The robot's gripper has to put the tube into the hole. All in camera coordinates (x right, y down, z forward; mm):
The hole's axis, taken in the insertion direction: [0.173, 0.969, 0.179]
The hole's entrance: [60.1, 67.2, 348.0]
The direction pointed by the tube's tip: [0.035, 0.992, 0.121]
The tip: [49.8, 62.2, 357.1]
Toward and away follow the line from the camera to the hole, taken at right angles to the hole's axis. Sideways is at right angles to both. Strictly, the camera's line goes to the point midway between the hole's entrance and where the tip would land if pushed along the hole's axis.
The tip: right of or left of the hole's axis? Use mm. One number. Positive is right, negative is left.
-10.5
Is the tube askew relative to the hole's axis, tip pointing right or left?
left
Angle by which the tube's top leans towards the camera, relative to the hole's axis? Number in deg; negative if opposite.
-4.3
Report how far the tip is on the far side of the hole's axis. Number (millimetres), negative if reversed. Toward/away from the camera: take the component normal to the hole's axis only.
8.9
